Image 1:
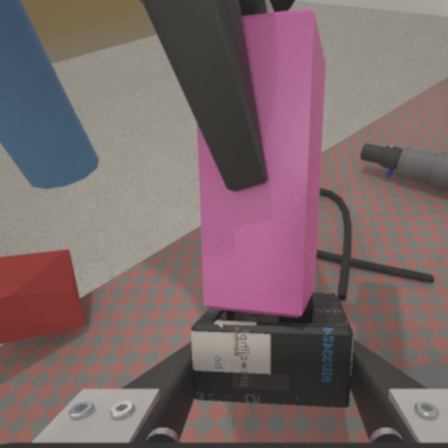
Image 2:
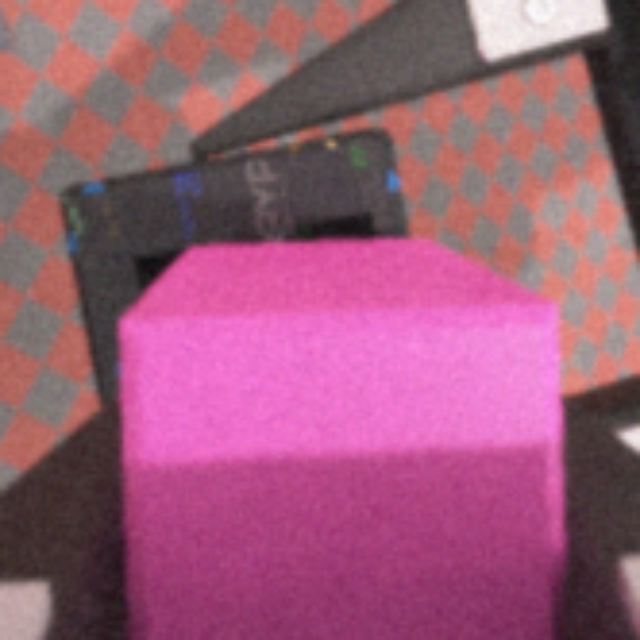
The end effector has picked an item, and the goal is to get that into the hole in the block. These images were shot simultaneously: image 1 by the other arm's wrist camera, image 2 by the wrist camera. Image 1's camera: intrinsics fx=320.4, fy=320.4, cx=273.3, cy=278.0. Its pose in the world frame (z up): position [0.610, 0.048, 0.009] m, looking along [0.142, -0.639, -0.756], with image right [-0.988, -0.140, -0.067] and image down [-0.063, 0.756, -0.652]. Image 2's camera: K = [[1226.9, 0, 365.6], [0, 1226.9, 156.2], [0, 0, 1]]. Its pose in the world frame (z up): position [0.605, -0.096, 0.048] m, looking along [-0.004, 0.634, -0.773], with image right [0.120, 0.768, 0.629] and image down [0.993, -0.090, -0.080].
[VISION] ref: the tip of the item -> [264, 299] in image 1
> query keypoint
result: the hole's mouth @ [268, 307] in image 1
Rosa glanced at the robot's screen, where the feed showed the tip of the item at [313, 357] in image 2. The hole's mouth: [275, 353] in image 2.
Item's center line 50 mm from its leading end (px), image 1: [266, 123]
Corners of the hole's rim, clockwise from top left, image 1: [233, 294], [312, 296], [315, 323], [212, 320]
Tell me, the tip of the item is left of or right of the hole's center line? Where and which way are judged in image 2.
Right
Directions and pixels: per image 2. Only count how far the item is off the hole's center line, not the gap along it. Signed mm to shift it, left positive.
5 mm
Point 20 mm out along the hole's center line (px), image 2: [268, 387]
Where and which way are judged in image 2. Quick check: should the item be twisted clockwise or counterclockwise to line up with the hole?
counterclockwise
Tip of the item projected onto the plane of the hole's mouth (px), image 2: [313, 351]
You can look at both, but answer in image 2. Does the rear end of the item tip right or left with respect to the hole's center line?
Right
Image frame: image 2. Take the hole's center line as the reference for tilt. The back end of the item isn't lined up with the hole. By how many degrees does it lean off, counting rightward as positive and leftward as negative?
+2.4°
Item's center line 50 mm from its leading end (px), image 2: [333, 460]
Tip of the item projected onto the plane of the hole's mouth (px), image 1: [264, 311]
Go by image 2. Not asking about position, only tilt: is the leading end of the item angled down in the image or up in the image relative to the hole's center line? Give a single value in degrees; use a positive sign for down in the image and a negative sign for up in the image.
1.4
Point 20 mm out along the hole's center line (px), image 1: [268, 245]
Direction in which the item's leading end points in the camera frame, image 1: [-0.02, 0.97, 0.25]
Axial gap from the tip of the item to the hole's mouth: 4 mm
